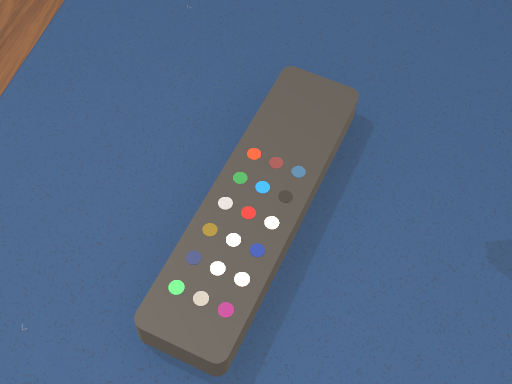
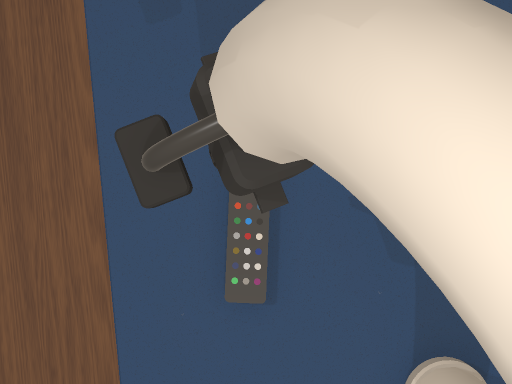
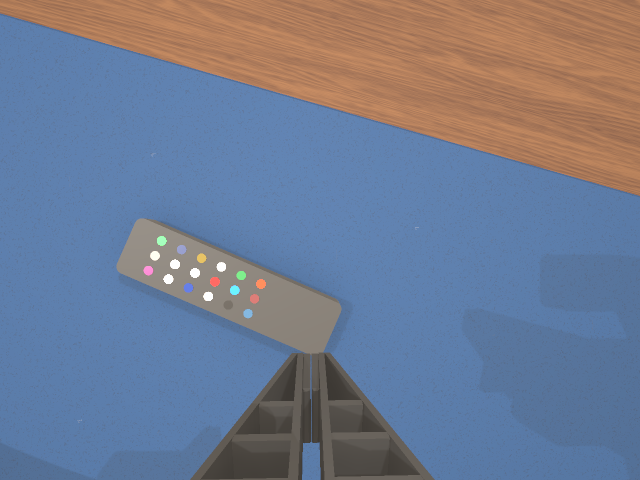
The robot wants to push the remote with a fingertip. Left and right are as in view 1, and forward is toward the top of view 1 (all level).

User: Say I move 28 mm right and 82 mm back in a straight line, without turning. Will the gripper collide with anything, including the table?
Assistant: No.
